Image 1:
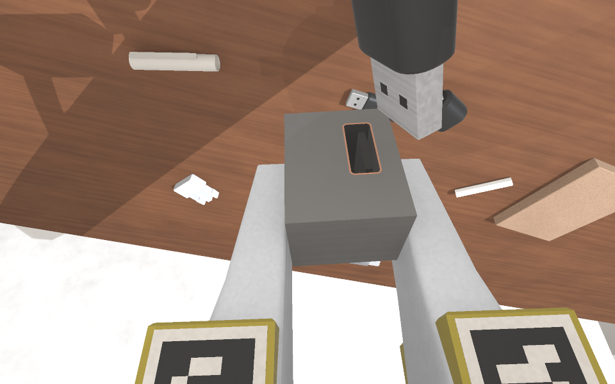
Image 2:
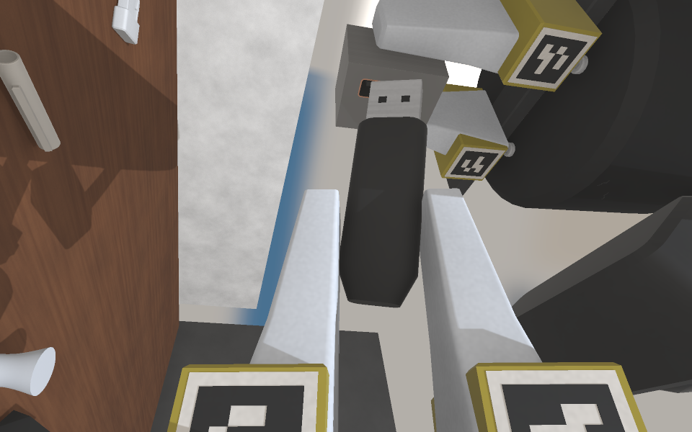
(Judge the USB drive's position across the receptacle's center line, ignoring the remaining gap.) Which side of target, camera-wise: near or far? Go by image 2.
Near.
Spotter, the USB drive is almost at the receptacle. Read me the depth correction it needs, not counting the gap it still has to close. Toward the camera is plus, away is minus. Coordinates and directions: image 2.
-6.3 mm
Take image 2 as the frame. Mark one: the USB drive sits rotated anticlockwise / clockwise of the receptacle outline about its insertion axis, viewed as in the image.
anticlockwise
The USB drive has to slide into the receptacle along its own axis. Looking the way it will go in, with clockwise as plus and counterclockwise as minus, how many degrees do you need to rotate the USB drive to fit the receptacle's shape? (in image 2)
+22°
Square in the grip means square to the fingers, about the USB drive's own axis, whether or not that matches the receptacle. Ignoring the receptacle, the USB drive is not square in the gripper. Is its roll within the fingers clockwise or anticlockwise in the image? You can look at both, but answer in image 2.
Anticlockwise
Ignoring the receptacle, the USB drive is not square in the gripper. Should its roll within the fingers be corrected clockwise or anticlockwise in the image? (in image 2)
Clockwise
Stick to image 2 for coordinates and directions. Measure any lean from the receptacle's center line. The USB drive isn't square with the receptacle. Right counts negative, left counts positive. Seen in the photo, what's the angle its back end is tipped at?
12°
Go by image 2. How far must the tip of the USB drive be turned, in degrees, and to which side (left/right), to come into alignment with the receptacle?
12 degrees, left
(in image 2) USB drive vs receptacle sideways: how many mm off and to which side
3.4 mm, right
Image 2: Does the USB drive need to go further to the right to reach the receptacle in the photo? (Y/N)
N
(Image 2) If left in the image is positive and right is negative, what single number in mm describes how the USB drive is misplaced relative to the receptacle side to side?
-3.4 mm
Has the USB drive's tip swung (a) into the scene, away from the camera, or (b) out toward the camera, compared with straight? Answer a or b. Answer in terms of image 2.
b
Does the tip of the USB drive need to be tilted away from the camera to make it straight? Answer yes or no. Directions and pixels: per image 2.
yes
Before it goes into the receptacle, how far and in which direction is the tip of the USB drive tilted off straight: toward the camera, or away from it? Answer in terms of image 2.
10° toward the camera
